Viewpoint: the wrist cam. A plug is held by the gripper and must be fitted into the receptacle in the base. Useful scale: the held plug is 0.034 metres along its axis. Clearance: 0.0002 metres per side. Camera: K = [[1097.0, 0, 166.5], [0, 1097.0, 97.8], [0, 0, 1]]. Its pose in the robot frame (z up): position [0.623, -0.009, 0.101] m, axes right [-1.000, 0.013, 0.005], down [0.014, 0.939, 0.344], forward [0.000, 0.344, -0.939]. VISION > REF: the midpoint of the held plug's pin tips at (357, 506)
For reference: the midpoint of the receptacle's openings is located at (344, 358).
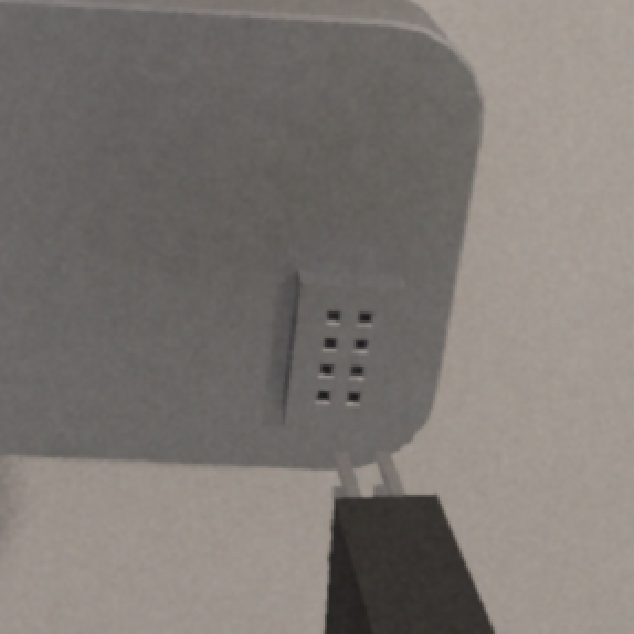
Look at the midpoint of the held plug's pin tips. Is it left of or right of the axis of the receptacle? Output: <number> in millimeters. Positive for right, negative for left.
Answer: -2.4
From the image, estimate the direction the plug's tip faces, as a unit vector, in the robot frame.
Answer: [0.05, -0.01, -1.00]
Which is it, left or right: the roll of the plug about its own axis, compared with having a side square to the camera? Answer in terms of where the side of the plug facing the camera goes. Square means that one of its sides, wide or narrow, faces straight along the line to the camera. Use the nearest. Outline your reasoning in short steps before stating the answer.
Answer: Across its tip, its midline runs from (331, 507) to (383, 505)
Square to the camera, that would run from (331, 514) to (383, 499)
So it's rolled about 18° right
=> Right
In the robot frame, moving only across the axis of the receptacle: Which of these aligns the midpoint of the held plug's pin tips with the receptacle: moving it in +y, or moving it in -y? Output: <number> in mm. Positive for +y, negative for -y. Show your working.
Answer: Move right ≈ 2.4 mm, along [-0.97, -0.25, 0.00]
Move away from the camera ≈ 6.3 mm, along [-0.25, 0.97, 0.00]
y: 2.4 × -0.25 + 6.3 × 0.97 = 5.5 mm
=> 5.5
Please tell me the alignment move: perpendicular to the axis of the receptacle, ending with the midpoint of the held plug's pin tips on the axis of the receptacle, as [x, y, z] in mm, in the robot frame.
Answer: [-3.9, 5.5, 0.0]
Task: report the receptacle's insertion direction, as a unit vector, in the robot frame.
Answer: [0.00, 0.00, -1.00]
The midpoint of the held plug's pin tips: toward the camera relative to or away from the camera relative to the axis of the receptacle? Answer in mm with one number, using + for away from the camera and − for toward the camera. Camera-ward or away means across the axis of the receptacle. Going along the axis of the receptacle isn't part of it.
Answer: -6.3
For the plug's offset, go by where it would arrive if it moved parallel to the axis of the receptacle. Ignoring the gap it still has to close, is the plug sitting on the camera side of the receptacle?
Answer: Yes
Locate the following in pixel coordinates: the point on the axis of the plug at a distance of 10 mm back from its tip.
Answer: (386, 597)
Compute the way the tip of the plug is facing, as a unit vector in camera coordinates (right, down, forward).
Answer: [-0.06, -0.35, 0.93]
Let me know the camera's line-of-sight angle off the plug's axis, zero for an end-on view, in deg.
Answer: 43
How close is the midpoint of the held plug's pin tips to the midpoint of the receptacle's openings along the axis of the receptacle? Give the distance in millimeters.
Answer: 30.5 mm
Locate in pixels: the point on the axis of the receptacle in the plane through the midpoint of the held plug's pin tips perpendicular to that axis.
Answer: (399, 557)
